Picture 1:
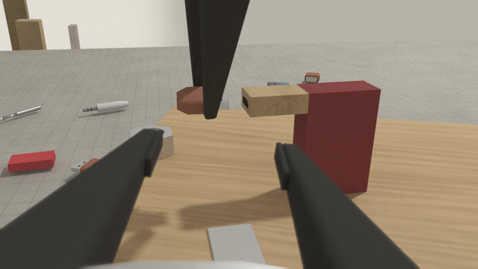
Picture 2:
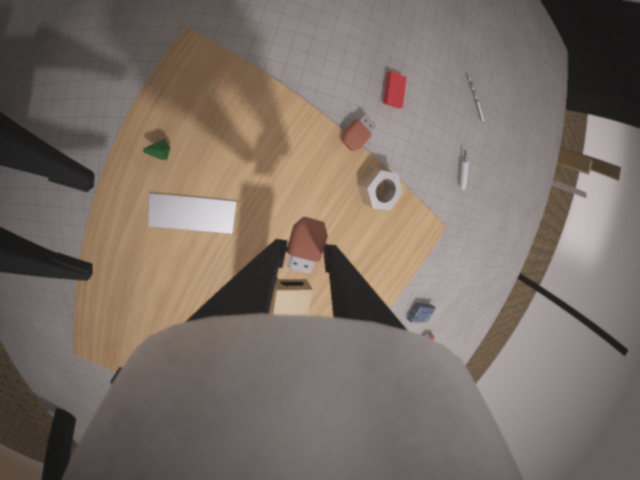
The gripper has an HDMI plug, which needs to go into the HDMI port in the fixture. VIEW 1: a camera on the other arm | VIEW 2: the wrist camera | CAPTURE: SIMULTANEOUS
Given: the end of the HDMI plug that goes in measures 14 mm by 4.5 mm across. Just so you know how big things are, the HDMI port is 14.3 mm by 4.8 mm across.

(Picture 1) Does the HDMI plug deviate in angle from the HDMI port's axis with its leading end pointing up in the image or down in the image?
Down

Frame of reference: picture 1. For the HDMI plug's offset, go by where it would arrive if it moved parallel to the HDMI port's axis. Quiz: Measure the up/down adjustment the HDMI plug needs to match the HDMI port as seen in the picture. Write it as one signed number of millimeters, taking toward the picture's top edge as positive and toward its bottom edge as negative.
-2.1 mm

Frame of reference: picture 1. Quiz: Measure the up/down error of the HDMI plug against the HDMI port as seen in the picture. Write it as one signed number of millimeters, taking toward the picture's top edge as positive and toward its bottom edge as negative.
+2.1 mm

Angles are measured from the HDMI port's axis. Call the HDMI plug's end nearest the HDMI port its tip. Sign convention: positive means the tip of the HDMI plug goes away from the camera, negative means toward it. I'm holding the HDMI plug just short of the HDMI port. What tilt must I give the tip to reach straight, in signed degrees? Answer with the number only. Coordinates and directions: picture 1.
5

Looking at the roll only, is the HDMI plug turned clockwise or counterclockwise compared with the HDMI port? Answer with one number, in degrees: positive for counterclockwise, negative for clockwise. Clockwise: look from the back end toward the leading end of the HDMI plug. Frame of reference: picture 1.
-20

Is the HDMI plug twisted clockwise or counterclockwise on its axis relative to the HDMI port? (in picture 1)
Clockwise
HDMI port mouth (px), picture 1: x=245, y=101
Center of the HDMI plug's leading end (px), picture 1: x=227, y=99
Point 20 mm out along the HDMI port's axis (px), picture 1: x=212, y=103
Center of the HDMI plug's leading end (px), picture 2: x=298, y=269
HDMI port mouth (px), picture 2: x=292, y=283
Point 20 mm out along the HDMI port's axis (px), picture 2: x=298, y=253
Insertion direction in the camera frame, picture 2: [-0.21, 0.92, 0.34]
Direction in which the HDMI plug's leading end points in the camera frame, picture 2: [-0.29, 0.91, 0.31]
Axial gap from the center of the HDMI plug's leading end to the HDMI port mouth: 10.5 mm
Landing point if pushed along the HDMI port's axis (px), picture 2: x=295, y=285
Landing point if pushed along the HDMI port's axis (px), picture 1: x=244, y=98

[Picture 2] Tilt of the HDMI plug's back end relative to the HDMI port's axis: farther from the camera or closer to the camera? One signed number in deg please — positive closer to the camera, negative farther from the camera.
-2
